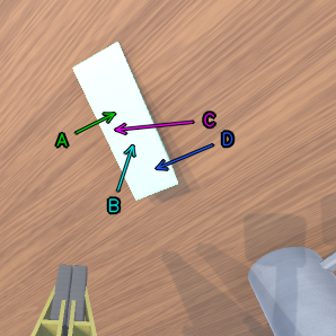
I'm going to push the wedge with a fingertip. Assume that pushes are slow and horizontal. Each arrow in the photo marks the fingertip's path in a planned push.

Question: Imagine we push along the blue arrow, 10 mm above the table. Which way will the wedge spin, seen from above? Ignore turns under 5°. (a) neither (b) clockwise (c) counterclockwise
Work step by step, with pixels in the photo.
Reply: The push goes from [212, 145] to [157, 168].
In the photo, it goes mostly left.
The center of mass is at [135, 140].
The push's line passes below the center of mass.
Pushing left, below the center of mass, turns it clockwise.
Answer: b
